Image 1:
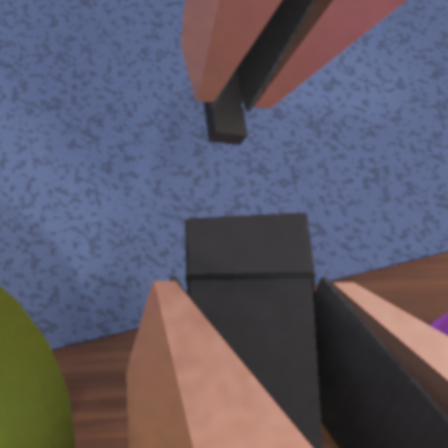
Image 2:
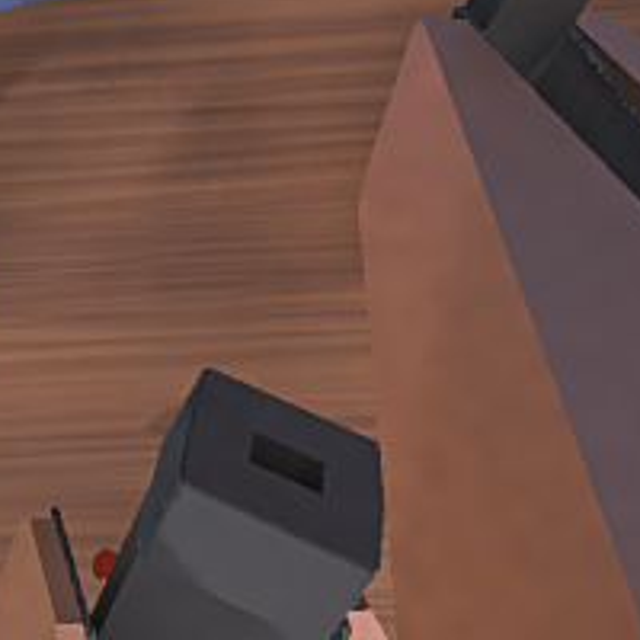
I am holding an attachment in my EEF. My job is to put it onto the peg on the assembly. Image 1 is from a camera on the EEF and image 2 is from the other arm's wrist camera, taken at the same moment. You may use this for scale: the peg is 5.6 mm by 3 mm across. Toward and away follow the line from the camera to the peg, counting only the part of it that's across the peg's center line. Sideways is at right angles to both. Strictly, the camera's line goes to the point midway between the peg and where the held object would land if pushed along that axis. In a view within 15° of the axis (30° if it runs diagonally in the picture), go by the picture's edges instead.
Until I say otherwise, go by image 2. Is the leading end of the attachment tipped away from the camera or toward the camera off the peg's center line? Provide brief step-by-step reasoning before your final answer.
Leading end at (287, 462)
20 mm back along its center line: (203, 596)
If it were straight, that would be at (224, 565)
The difference has a component of 39.3 px toward the camera
At about 9.81 px/mm, that's 39.3 / 9.81 = 4.0 mm
Its rear end leans asin(4.0 / 20) = 12° that way, so its leading end points away from the camera
Answer: away
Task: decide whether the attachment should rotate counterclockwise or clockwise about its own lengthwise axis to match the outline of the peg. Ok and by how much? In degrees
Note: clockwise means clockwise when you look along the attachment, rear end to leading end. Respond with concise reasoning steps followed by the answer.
Across its leading end, its midline runs from (191, 418) to (387, 508)
Matched to the peg, that would run from (194, 455) to (380, 469)
So it's rolled about 27° counterclockwise
Answer: clockwise, 27°
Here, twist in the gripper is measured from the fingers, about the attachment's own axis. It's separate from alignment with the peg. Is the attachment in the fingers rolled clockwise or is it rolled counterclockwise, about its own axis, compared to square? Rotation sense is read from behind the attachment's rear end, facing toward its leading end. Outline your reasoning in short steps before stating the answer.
Across its leading end, its midline runs from (191, 418) to (387, 508)
Square in the fingers, that would run from (193, 452) to (381, 473)
So it's rolled about 24° counterclockwise
Answer: counterclockwise
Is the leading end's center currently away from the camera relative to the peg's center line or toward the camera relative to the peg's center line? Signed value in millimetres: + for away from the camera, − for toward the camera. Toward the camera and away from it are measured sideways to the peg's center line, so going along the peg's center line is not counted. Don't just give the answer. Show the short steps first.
Image 2: leading end at (287, 462), peg at (406, 205)
Image 1: leading end at (245, 242), peg at (227, 138)
Let g be the gap along the axis, d the offset away from image 2's camera, and s the offset to the right in image 2
s ≈ 2.2 mm
In image 2 it looks 23.3 mm out along the axis: 0.67 g - 0.74 d + 0.01 s = 23.3
In image 1 it looks 16.2 mm out along the axis: 0.82 g + 0.55 d - 0.12 s = 16.2
Solving: g = 25.6 mm, d = -8.3 mm
Answer: -8.3
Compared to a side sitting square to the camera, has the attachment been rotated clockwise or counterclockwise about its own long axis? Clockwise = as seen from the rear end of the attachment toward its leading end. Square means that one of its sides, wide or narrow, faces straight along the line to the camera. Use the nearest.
clockwise
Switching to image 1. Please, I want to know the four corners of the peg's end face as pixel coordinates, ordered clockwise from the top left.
(215, 132), (247, 136), (239, 145), (208, 141)
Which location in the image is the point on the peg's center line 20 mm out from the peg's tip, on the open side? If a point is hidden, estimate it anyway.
(242, 237)
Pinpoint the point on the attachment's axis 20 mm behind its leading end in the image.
(253, 355)
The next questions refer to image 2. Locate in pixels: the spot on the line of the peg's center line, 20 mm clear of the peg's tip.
(325, 343)
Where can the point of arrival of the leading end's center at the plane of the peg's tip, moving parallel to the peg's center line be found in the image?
(390, 296)
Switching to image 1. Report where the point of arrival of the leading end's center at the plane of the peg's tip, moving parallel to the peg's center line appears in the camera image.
(226, 109)
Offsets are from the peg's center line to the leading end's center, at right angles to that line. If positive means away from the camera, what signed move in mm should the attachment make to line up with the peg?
+8.6 mm
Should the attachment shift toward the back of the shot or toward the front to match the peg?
Toward the back
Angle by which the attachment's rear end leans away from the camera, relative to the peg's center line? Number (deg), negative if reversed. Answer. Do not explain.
-11
